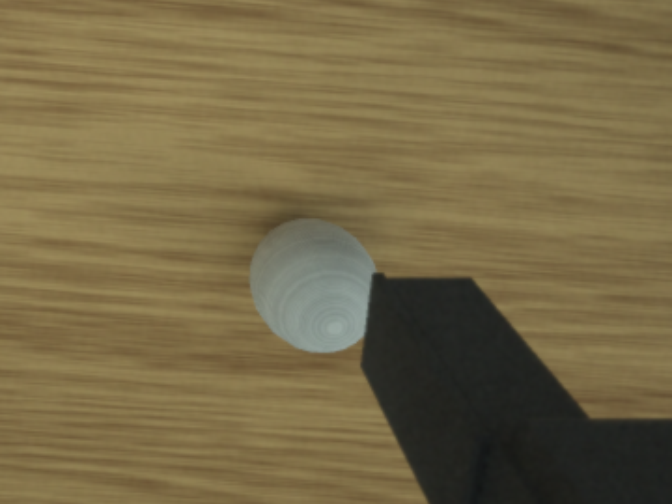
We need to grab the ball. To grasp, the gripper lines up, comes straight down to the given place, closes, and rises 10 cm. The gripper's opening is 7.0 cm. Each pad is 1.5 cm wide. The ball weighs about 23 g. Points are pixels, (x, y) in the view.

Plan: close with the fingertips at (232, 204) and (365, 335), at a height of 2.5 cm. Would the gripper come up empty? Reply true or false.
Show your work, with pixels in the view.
Way in: clear.
The fingers overlap it by 1.7 cm from their tips.
Width at the pads: 4.0 cm
Once gripped, the pads press on it about 10° from head-on.
Weight: about 23 g
Center of mass: (312, 283), 0.1 cm horizontally from the middle of where it's gripped
The pads can hold that.
Answer: false
